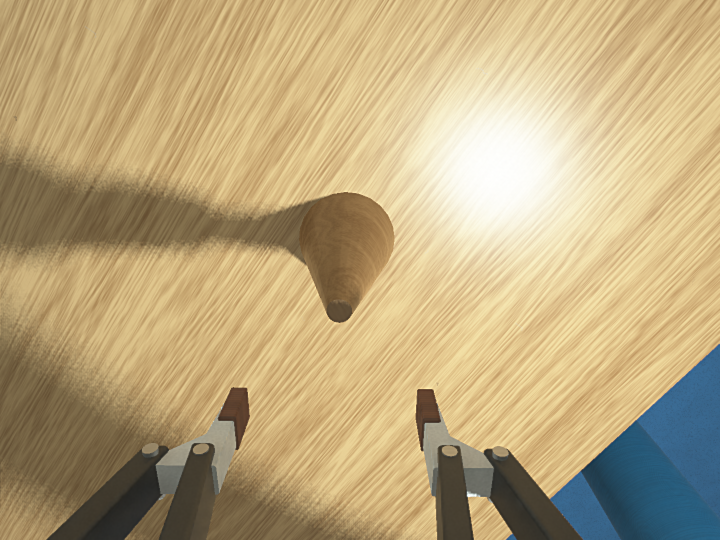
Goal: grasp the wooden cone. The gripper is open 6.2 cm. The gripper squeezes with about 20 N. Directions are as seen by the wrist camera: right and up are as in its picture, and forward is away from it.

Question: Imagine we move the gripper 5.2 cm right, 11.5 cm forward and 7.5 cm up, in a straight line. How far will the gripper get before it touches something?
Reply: About 6.7 cm

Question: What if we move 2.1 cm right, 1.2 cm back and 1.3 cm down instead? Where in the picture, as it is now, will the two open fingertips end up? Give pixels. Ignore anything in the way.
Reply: (301, 448) and (480, 449)

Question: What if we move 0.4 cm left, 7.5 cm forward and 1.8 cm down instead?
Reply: (275, 397) and (392, 398)
